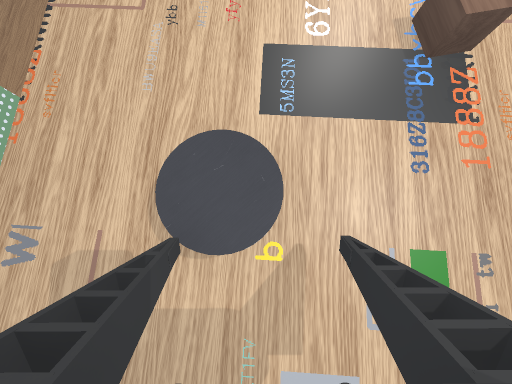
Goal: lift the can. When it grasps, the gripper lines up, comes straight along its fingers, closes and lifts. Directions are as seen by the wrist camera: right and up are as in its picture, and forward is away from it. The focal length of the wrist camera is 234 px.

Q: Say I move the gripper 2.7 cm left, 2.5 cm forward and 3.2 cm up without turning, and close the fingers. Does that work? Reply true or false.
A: true
